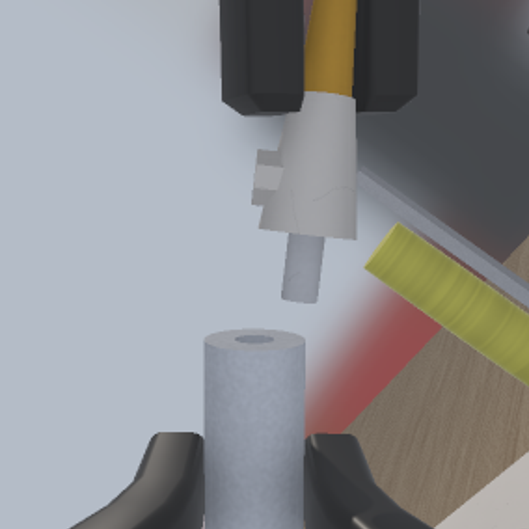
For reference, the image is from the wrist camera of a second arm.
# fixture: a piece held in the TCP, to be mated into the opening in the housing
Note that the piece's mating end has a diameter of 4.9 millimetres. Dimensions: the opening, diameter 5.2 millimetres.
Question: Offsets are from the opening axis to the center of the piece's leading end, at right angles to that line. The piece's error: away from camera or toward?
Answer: Away from the camera.
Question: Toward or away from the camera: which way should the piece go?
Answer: Toward the camera
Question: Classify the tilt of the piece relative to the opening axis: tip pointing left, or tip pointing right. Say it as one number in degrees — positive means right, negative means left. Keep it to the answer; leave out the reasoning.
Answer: -6.2
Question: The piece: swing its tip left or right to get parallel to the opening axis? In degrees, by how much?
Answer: right, 6.2 degrees
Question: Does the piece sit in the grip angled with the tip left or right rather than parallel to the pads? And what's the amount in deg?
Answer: left, 8.6 degrees
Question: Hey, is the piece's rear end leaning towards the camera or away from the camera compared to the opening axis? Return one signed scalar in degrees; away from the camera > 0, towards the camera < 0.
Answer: 3.2
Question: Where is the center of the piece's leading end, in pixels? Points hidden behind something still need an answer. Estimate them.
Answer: x=298, y=300
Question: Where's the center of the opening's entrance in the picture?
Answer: x=254, y=339
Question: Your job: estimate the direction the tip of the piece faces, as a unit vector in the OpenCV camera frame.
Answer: [-0.11, 0.99, 0.08]
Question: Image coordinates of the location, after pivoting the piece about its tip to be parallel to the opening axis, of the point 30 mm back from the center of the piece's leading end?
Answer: x=301, y=70
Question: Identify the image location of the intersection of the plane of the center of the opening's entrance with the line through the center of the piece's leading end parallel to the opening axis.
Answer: x=298, y=335
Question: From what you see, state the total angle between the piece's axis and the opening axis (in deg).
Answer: 7.0 degrees
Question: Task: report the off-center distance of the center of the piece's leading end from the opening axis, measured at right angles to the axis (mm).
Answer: 6.3 mm
